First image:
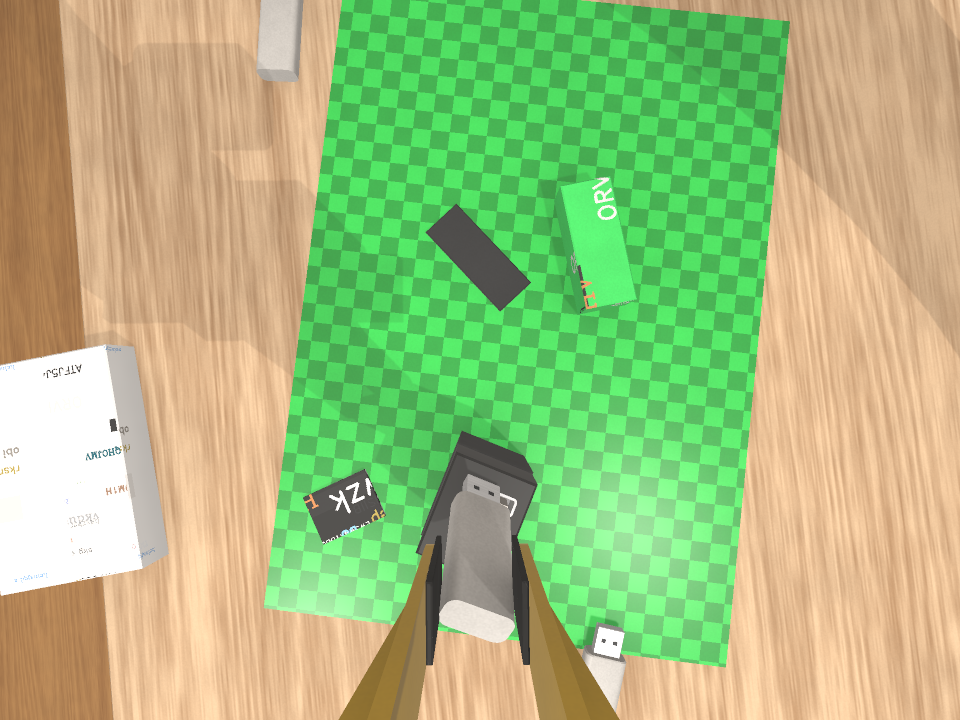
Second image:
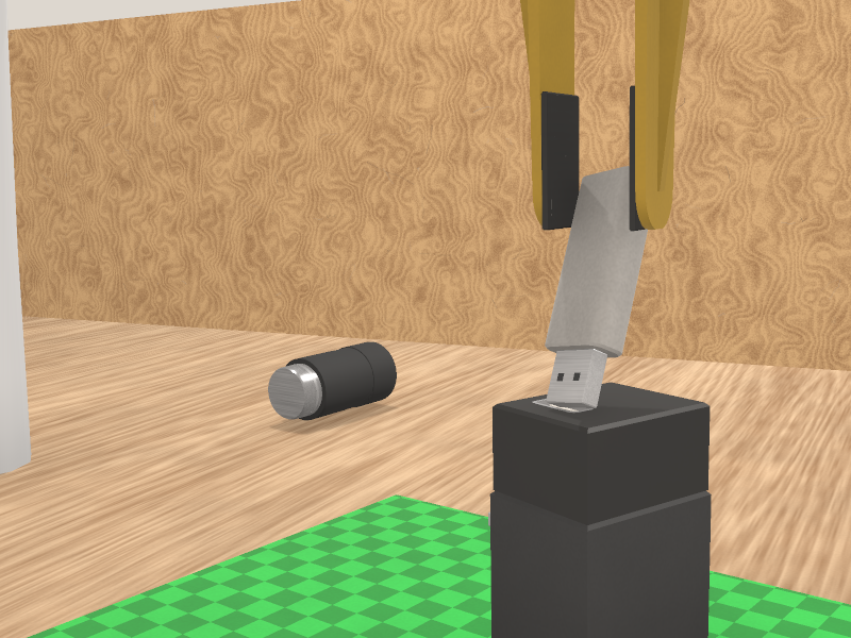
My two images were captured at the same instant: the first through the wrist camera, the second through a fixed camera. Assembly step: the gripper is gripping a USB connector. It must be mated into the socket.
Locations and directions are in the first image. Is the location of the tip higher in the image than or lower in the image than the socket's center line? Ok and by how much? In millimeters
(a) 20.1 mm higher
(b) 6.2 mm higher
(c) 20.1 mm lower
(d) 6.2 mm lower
b
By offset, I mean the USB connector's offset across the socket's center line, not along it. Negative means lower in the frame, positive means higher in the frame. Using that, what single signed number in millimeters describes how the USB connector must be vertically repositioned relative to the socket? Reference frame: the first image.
-6.2 mm
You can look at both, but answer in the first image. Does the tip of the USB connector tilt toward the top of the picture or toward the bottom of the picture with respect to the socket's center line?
Up
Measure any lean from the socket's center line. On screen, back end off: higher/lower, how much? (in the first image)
Lower, 25.8°
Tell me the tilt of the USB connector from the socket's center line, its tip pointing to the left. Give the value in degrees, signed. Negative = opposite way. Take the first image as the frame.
-1.4
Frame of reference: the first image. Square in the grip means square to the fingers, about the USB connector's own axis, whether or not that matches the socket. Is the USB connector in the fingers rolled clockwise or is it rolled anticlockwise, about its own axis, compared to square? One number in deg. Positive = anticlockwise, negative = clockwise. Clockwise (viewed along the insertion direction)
-25.5
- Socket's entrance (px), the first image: (495, 501)
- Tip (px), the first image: (481, 484)
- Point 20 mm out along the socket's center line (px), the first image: (497, 517)
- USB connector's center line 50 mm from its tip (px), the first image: (476, 611)
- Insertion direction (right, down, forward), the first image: [0.02, 0.03, 1.00]
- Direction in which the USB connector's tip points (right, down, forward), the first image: [0.04, -0.40, 0.91]
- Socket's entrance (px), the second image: (562, 405)
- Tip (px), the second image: (570, 405)
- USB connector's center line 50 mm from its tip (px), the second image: (616, 191)
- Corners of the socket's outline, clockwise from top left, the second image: (535, 402), (551, 399), (590, 408), (573, 412)
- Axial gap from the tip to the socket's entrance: 1.8 mm
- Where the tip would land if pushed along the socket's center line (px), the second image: (570, 413)
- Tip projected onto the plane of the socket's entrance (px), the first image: (481, 483)
